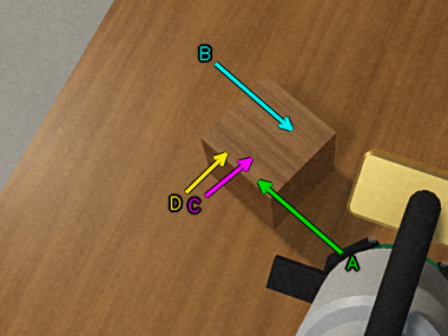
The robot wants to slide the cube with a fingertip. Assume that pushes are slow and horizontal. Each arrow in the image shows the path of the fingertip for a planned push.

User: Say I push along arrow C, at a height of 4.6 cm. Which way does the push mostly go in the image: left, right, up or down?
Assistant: right

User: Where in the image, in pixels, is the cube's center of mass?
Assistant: [270, 154]

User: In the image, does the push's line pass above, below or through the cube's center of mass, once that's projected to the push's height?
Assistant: Through it

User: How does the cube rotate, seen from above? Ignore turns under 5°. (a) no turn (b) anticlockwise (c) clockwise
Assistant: a
